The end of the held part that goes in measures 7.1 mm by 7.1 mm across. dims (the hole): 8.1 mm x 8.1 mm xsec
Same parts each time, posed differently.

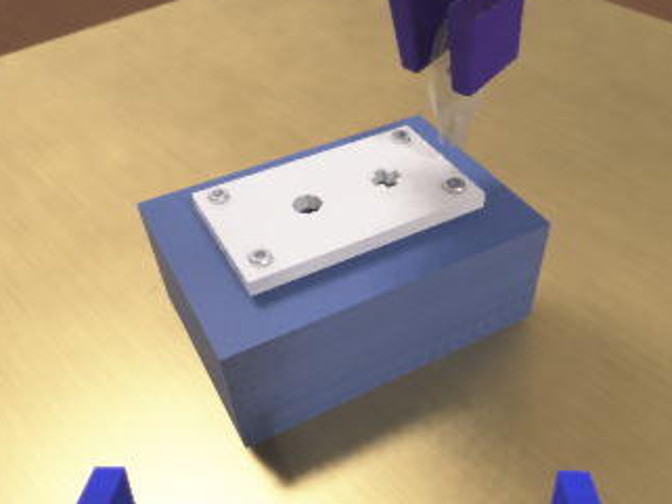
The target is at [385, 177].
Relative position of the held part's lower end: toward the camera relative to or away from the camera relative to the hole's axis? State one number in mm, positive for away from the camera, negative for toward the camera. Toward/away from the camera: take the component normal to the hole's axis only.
6.7
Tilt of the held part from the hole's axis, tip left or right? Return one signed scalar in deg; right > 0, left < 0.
0
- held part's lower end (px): [452, 142]

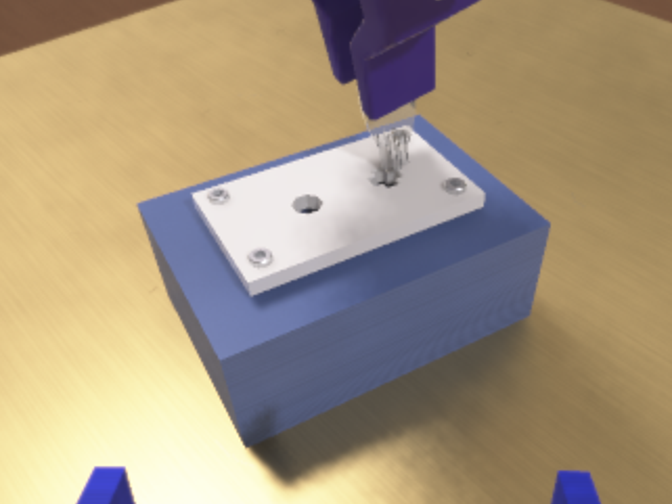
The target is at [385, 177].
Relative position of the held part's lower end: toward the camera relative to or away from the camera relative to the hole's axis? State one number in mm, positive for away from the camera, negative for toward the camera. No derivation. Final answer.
4.0
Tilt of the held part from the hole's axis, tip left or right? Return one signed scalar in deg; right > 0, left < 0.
7
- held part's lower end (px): [394, 165]

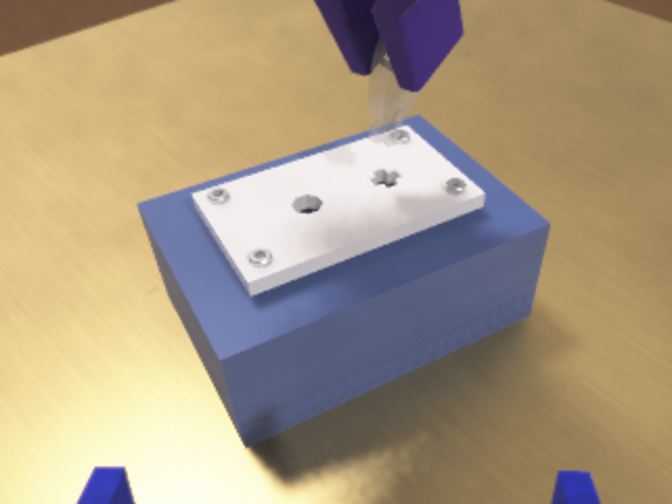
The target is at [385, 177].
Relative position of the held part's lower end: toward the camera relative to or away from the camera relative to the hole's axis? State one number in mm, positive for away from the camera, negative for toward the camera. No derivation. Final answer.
-5.3
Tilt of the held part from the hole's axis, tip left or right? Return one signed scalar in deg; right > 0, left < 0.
-13
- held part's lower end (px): [382, 138]

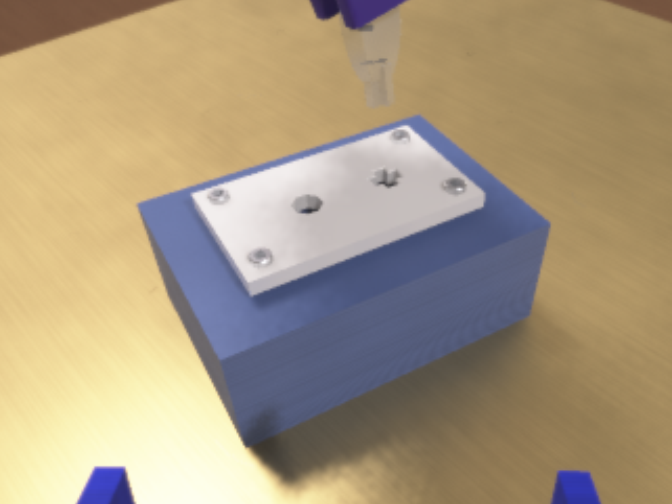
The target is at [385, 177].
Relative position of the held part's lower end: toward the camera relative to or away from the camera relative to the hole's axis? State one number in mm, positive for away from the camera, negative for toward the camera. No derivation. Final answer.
-1.0
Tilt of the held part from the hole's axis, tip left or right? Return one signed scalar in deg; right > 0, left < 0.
6
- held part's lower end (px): [380, 103]
